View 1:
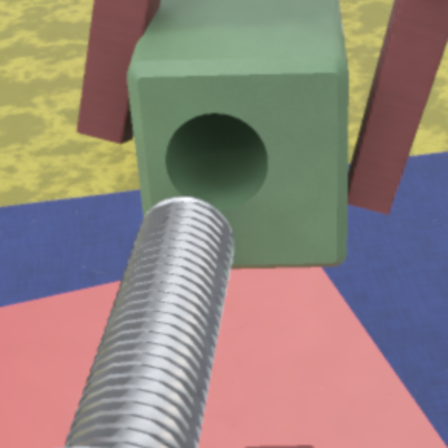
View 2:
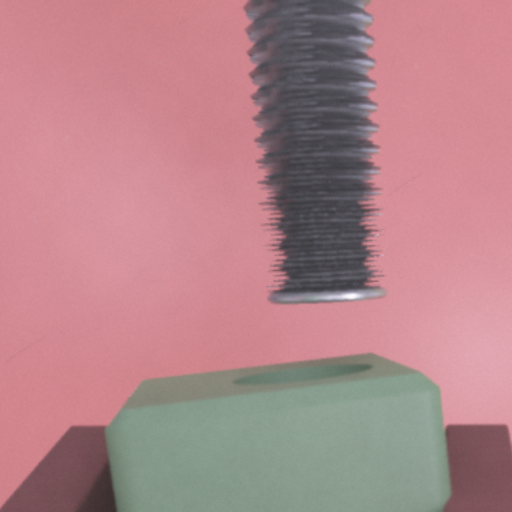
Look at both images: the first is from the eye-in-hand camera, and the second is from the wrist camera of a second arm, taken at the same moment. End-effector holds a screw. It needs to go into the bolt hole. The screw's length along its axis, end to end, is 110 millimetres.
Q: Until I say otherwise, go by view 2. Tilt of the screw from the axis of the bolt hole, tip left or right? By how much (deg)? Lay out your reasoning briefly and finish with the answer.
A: Tip at (328, 300)
30 mm back along its center line: (315, 105)
If it were straight, that would be at (305, 106)
The difference has a component of 9.7 px right
At about 6.51 px/mm, that's 9.7 / 6.51 = 1.5 mm
Its rear end leans asin(1.5 / 30) = 3° that way, so its tip points left
So: 3° left
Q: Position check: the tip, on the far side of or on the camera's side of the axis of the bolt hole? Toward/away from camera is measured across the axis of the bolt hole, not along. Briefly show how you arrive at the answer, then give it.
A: View 2: tip at (328, 300), bolt hole at (303, 373)
View 1: tip at (187, 239), bolt hole at (216, 162)
Let g be the gap along the axis, d the offset away from view 2's camera, and s the offset to the right in view 2
s ≈ 5.1 mm
In view 2 it looks 11.2 mm out along the axis: 1.0 g + 0.1 d = 11.2
In view 1 it looks 15.7 mm out along the axis: 0.41 g + 0.91 d + 0.06 s = 15.7
Solving: g = 10.0 mm, d = 12.4 mm
So: far side
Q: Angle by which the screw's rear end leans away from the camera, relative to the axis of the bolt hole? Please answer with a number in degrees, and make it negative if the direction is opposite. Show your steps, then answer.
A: Tip at (328, 300)
30 mm back along its center line: (315, 105)
If it were straight, that would be at (305, 106)
The difference has a component of 0.7 px towards the camera
At about 1.17 px/mm, that's 0.7 / 1.17 = 0.6 mm
Its rear end leans asin(0.6 / 30) = 1° that way, so its tip points away from the camera
So: -1
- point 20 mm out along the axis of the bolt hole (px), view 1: (211, 207)
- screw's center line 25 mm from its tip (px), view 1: (170, 301)
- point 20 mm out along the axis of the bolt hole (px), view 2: (286, 237)
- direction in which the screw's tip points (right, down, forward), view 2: [0.05, 0.99, 0.17]
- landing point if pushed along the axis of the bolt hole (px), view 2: (335, 362)
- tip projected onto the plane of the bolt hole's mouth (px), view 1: (190, 216)
